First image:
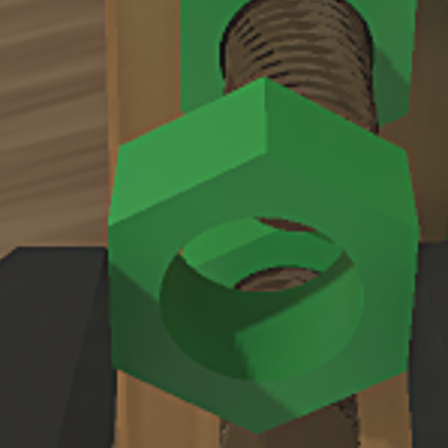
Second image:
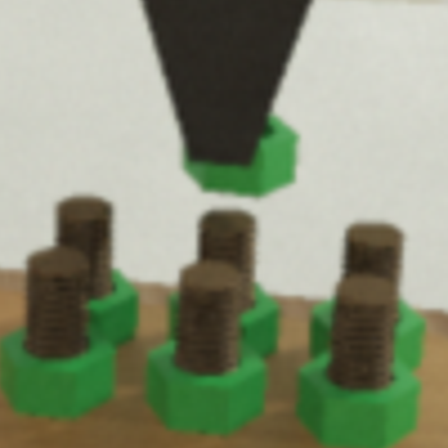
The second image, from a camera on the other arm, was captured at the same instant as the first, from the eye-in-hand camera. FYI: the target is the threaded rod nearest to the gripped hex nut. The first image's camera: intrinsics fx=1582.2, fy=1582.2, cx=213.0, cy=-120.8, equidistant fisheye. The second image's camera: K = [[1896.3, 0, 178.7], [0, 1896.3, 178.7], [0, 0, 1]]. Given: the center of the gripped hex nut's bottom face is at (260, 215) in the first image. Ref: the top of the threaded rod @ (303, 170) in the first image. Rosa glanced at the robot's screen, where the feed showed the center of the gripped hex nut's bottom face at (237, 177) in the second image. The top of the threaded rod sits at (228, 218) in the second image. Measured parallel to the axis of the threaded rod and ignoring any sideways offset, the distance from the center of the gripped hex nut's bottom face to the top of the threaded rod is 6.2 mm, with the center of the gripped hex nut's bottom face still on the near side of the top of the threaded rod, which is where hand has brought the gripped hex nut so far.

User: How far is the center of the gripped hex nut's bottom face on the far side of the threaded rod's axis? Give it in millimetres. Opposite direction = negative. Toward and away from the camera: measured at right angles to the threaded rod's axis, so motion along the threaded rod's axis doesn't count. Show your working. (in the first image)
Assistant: The first image: leading end at (260, 215), threaded rod at (303, 170)
The second image: leading end at (237, 177), threaded rod at (228, 218)
Let g be the gap along the axis, d the offset away from the first image's camera, and s the offset to the right in the first image
s ≈ -2.6 mm
In the first image it looks 2.4 mm out along the axis: 0.55 g + 0.84 d + 0.02 s = 2.4
In the second image it looks 6.7 mm out along the axis: 0.92 g + 0.02 d - 0.4 s = 6.7
Solving: g = 6.2 mm, d = -1.1 mm
=> -1.1
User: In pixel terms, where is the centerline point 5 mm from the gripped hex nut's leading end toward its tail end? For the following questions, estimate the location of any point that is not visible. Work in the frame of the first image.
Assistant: (261, 265)
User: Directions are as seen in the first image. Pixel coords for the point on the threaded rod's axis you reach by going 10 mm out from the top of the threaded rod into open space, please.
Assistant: (309, 268)
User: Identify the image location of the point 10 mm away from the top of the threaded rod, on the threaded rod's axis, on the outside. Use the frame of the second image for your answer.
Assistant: (230, 160)
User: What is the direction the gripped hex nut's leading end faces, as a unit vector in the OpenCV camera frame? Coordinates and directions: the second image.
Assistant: [-0.07, 0.92, 0.38]
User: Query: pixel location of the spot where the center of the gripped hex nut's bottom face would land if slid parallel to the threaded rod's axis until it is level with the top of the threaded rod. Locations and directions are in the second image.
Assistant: (235, 212)
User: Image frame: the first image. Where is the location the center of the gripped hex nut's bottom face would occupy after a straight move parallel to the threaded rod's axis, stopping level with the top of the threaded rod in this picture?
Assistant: (260, 158)
